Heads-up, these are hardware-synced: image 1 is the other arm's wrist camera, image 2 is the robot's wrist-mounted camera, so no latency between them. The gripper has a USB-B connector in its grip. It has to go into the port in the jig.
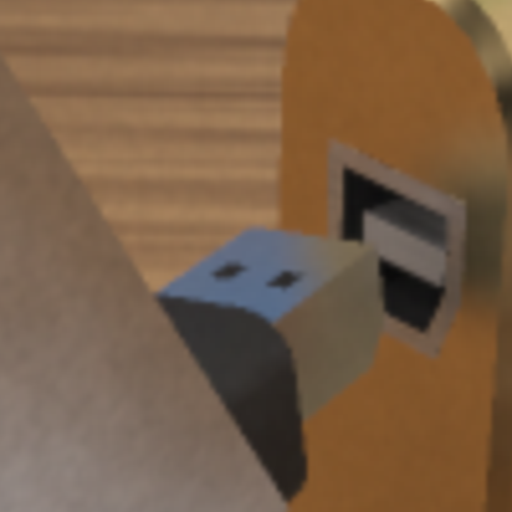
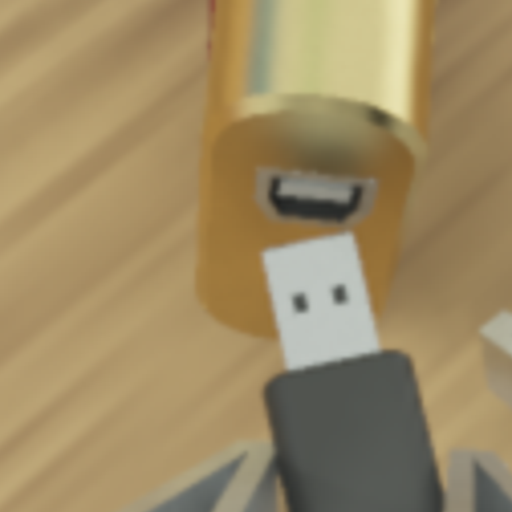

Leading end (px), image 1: (322, 296)
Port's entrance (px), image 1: (393, 254)
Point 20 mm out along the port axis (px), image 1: (107, 368)
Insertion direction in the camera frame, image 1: [0.74, -0.38, 0.55]
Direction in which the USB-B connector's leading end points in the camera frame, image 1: [0.53, -0.50, 0.69]
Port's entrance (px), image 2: (314, 200)
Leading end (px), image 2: (309, 256)
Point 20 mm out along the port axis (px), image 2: (297, 406)
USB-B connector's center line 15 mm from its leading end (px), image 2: (344, 411)
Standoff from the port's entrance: 0.52 cm
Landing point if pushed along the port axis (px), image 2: (313, 204)
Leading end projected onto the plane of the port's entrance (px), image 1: (392, 268)

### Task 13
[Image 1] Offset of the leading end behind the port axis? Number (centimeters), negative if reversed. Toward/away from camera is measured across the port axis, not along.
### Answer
+0.05

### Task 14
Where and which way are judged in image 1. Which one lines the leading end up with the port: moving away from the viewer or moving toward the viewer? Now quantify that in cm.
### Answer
0.05 cm toward

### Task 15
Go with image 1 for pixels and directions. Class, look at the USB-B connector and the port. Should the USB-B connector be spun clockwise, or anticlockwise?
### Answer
clockwise

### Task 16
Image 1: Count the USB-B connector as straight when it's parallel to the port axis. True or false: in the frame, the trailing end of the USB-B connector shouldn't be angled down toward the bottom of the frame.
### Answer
True

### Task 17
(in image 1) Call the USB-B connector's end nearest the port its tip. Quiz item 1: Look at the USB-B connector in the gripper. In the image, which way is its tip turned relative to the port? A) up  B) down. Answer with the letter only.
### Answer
A

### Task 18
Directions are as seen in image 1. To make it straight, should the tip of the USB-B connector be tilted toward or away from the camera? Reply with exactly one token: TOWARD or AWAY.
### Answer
TOWARD
